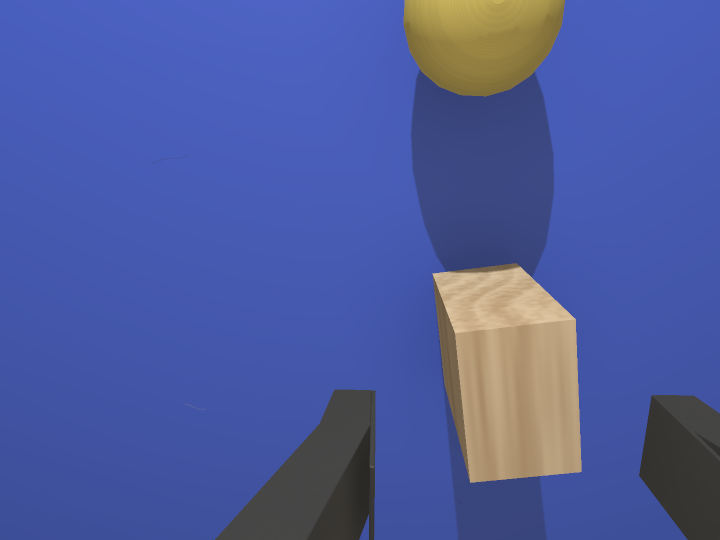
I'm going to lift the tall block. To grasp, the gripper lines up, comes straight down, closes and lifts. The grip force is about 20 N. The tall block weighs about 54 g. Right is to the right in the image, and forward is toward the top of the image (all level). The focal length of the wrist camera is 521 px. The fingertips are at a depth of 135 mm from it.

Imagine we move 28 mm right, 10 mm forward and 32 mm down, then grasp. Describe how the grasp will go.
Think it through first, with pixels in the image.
Open fingertips: [467, 347] and [691, 350]
Their height above the table: 39 mm
Way in: a finger hits the tall block at [481, 339].
Answer: A finger hits the tall block on the way in.

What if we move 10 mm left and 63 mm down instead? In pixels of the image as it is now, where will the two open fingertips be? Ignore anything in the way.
[348, 338] and [533, 341]

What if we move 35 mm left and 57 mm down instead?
[280, 343] and [468, 345]

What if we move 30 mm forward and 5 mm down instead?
[376, 315] and [651, 319]
